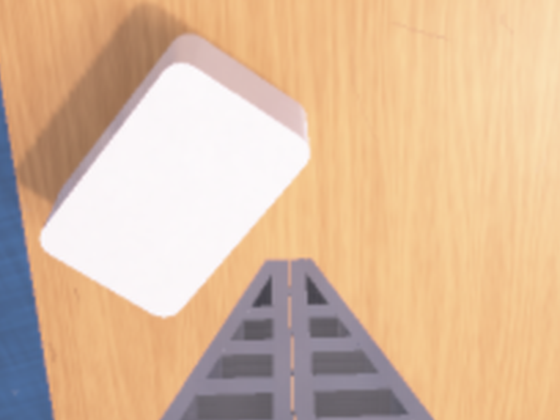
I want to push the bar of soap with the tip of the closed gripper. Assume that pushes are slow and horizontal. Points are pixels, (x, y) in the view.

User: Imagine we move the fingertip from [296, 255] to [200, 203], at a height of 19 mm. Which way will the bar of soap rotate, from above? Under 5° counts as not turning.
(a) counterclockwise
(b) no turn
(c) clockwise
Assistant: b
